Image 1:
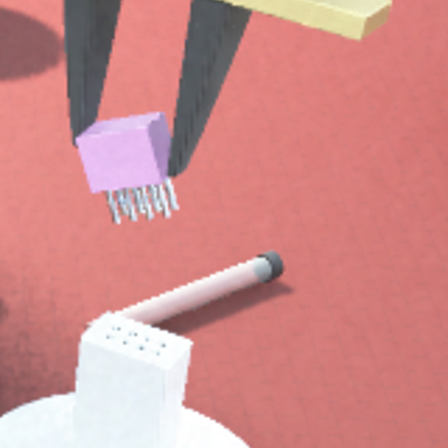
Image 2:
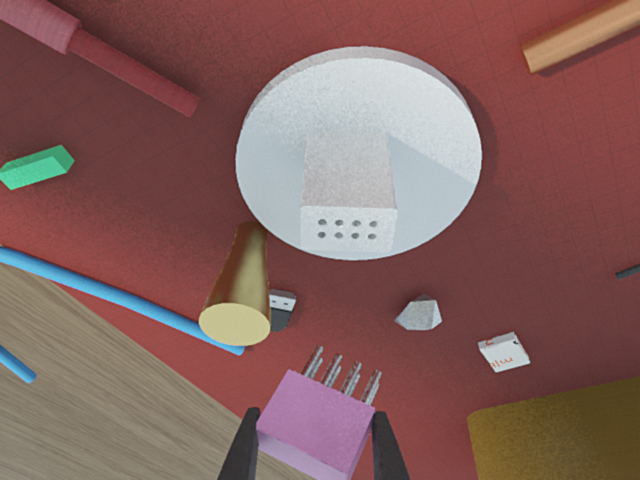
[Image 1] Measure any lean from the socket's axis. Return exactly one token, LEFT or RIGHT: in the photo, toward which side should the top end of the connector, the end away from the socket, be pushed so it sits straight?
RIGHT

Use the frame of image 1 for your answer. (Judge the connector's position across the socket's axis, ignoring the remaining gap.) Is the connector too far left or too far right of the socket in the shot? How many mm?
Left, 2.2 mm

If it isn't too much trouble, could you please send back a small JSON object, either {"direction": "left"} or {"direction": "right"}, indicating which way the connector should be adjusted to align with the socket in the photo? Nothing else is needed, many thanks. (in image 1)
{"direction": "right"}

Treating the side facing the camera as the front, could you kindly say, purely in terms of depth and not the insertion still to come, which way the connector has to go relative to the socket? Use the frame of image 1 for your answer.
Toward the back

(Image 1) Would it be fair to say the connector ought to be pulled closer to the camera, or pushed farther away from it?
pushed

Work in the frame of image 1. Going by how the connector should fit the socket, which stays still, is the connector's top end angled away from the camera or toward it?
The top end is angled 8 degrees away from the camera.

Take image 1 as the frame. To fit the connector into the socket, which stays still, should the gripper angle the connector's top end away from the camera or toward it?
Angle the top end 8 degrees toward the camera.

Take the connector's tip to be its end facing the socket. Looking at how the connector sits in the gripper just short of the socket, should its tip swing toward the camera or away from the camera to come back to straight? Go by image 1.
Its tip should swing 8° away from the camera.
